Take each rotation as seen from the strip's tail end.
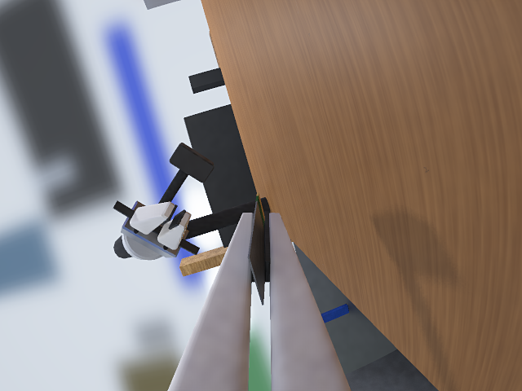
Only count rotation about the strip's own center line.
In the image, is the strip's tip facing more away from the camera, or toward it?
Away
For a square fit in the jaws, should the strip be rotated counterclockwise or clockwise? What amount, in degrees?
Clockwise, 13°
